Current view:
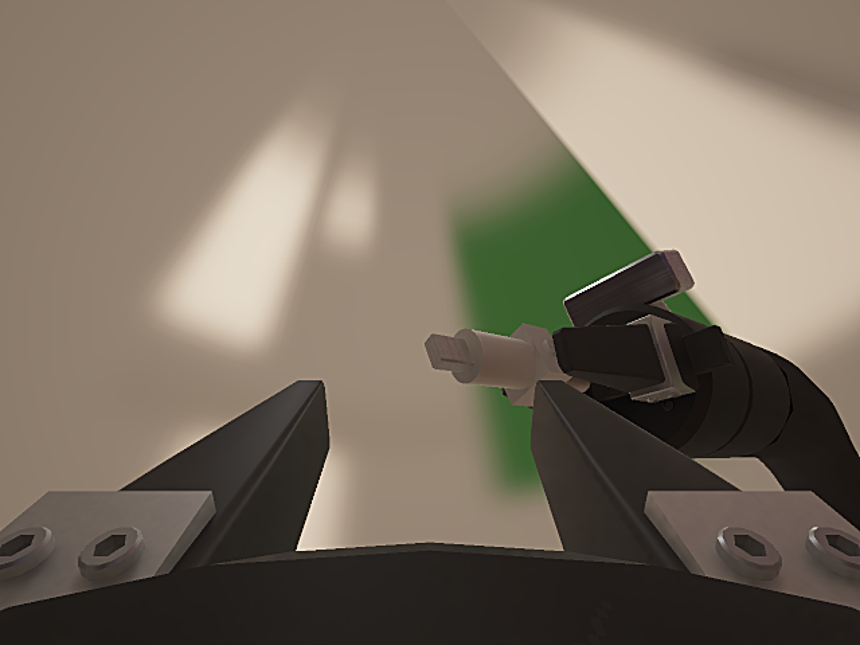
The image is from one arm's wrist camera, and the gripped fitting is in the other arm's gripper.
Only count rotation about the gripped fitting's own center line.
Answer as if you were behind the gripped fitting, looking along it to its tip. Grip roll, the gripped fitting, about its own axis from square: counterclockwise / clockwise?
Clockwise
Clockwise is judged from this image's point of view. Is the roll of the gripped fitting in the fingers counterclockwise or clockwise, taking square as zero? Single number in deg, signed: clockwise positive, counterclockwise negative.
-19
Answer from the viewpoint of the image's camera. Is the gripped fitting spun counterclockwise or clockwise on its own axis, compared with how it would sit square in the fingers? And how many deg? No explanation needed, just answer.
19° counterclockwise
